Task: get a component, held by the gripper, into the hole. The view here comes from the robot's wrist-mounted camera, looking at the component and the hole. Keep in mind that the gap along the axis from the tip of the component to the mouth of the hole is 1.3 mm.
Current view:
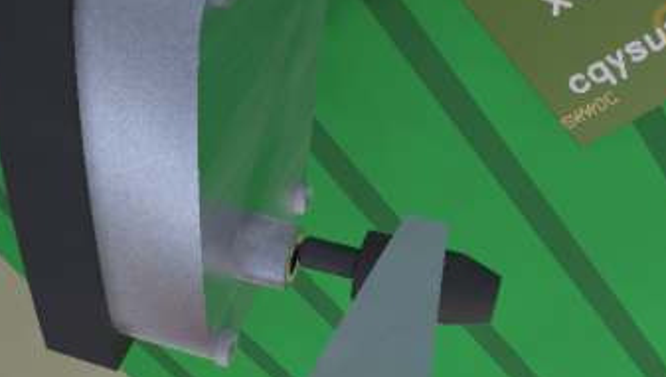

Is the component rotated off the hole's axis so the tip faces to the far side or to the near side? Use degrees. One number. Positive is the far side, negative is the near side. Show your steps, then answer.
If it were straight, the component would be seen about 78° from end-on
It's seen about 77° from end-on
Its rear end leans 78 - 77 = 1° to the near side, so its tip points to the far side
=> 1
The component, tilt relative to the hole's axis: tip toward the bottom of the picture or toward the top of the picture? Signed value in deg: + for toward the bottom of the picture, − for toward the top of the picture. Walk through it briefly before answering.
Tip at [301, 249]
30 mm back along its center line: [468, 292]
If it were straight, that would be at [468, 292]
The difference has a component of 0.1 px toward the bottom of the picture
At about 5.88 px/mm, that's 0.1 / 5.88 = 0.0 mm
Its rear end leans asin(0.0 / 30) = 0° that way
=> 0
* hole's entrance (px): [294, 258]
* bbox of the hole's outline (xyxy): [288, 241, 299, 275]
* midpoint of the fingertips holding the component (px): [418, 268]
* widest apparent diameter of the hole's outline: 35 px
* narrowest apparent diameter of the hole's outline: 7 px
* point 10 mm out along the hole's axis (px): [348, 272]
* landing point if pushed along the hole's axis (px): [294, 248]
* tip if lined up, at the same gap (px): [301, 260]
